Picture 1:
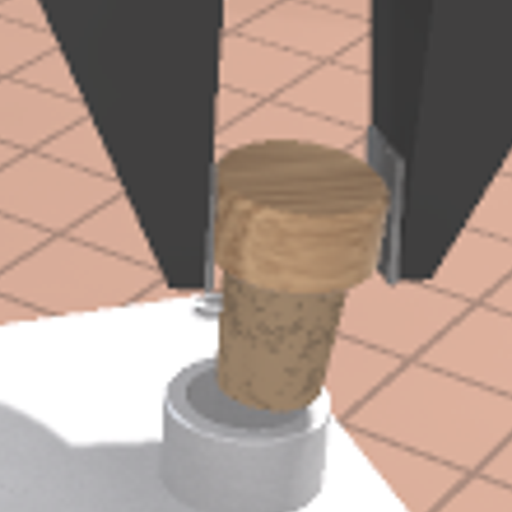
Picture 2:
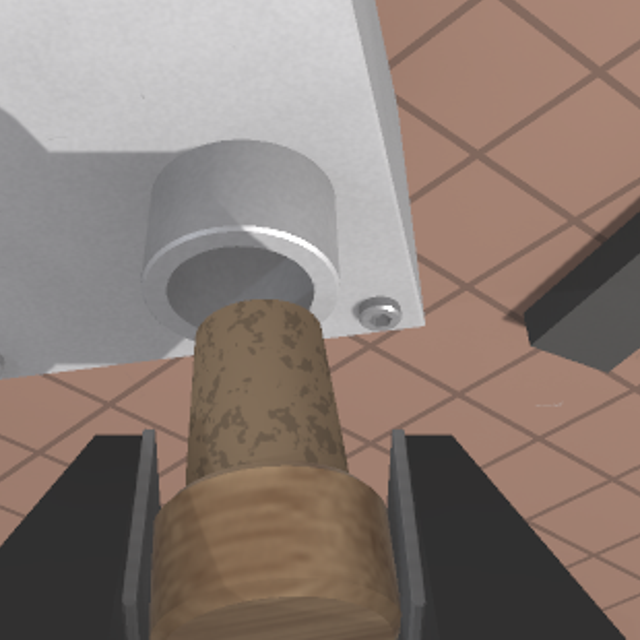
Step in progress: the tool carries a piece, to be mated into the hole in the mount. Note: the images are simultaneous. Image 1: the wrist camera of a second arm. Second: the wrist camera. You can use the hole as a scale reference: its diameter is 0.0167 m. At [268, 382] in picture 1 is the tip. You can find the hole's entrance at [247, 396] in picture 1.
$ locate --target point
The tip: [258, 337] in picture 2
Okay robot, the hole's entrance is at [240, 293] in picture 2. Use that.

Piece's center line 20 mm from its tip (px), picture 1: [289, 250]
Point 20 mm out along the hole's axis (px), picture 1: [257, 265]
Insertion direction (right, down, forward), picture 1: [-0.03, 0.82, 0.57]
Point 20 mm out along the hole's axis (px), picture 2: [235, 471]
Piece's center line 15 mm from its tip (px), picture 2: [267, 473]
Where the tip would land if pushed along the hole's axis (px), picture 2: [259, 307]
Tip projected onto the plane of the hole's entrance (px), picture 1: [266, 406]
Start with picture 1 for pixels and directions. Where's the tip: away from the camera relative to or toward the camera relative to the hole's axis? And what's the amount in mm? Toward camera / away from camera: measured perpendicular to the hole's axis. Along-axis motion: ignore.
Toward, 2.2 mm
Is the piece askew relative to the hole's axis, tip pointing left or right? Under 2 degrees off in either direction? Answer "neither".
Left
